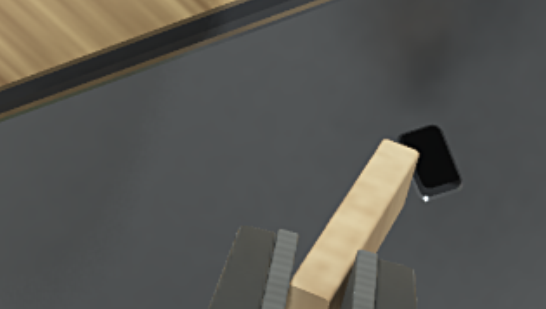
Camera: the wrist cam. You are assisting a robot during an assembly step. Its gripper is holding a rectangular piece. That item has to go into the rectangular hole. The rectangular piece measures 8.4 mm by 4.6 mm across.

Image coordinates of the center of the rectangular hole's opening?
(429, 163)
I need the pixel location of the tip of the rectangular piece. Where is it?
(393, 173)
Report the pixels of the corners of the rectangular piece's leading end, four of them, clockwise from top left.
(383, 138), (419, 151), (402, 208), (367, 195)
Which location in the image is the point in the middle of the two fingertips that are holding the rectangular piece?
(319, 271)
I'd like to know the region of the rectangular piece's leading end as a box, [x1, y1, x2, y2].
[367, 138, 419, 208]
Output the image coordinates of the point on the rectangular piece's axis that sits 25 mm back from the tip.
(322, 287)
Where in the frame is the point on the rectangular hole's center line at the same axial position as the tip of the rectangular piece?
(416, 224)
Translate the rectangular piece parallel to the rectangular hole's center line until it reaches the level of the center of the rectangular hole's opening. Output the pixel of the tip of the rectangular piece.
(408, 115)
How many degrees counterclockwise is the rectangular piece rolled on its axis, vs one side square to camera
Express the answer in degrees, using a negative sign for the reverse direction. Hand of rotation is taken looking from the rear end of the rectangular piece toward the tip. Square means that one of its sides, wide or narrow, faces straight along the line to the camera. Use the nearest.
13.0
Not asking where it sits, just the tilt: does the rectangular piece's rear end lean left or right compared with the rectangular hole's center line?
left
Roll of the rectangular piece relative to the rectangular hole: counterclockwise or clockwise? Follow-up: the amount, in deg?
clockwise, 36.8°
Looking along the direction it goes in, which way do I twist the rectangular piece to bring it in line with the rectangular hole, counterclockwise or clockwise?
Twist it 36.8° counterclockwise.
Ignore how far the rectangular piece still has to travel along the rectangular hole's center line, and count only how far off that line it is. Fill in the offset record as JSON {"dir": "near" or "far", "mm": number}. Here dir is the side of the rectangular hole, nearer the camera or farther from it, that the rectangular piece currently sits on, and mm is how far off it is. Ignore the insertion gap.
{"dir": "near", "mm": 5.9}
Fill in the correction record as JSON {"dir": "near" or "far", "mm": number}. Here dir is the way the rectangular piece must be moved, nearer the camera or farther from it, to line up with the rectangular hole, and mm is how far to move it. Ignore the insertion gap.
{"dir": "far", "mm": 5.9}
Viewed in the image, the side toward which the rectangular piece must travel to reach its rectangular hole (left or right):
Right
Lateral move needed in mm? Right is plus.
4.2 mm
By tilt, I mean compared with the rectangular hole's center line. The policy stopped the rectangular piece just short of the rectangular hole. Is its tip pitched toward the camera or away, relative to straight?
Its tip is pitched toward the camera.
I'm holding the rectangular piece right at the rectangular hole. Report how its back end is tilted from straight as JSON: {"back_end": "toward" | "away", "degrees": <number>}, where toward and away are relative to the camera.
{"back_end": "away", "degrees": 6.2}
